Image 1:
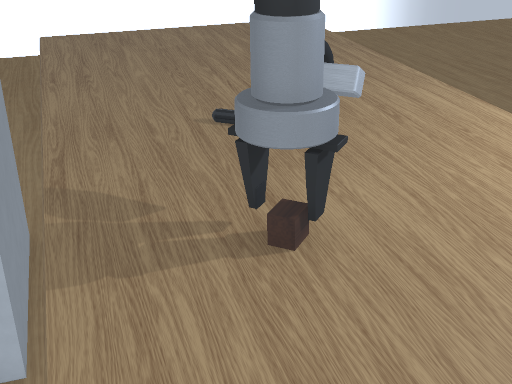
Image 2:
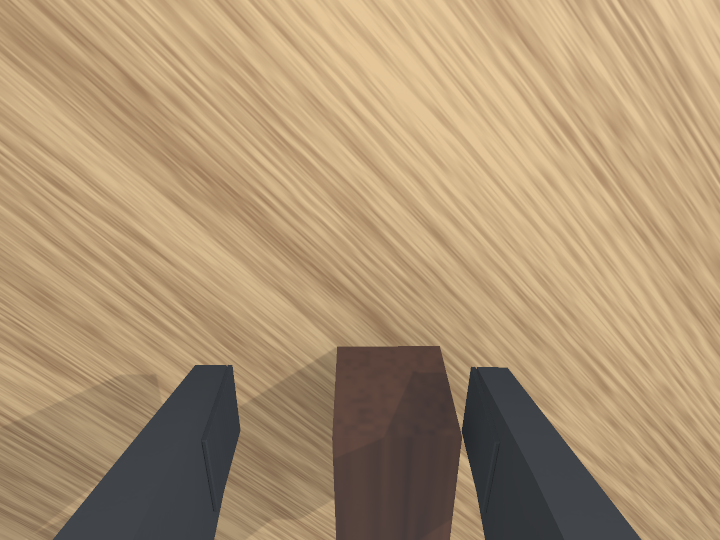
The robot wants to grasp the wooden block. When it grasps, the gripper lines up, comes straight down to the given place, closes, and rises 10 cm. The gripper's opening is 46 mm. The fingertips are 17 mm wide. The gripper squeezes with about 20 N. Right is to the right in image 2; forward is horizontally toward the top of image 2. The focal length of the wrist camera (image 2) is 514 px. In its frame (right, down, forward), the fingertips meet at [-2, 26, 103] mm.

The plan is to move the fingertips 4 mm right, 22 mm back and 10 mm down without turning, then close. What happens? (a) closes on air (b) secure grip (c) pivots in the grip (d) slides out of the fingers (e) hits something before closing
b

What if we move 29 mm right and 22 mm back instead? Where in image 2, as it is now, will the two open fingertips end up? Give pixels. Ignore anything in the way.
[378, 473] and [586, 474]
